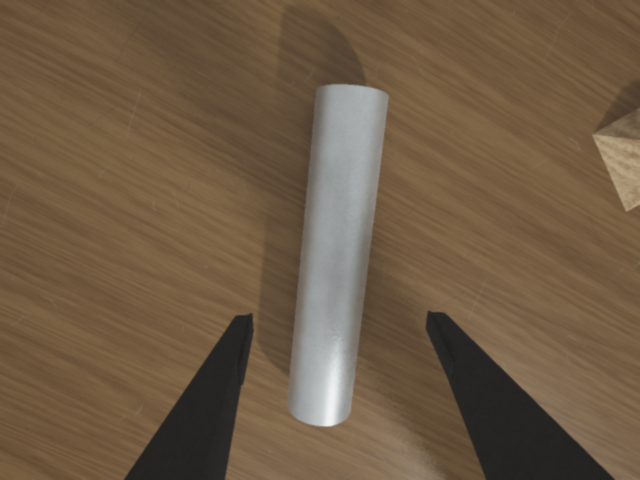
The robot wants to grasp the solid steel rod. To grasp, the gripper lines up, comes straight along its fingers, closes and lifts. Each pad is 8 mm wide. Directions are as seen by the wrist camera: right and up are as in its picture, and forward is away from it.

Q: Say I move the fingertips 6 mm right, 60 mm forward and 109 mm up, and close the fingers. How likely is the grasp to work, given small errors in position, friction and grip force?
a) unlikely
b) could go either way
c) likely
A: a

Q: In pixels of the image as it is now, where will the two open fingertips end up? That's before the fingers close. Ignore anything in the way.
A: (285, 74) and (405, 74)

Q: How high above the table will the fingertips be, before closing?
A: 44 mm

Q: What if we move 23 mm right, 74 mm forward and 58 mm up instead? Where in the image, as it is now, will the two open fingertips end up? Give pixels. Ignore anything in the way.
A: (319, 182) and (430, 182)

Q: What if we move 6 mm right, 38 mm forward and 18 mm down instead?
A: (281, 345) and (416, 343)

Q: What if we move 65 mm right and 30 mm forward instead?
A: (421, 307) and (561, 305)

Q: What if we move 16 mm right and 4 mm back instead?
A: (300, 323) and (477, 320)

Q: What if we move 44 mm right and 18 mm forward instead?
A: (375, 312) and (526, 310)

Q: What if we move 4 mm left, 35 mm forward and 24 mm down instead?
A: (257, 361) and (395, 359)

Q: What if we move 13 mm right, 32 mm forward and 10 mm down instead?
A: (297, 329) and (436, 327)

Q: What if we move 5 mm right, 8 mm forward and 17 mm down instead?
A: (270, 365) and (432, 362)
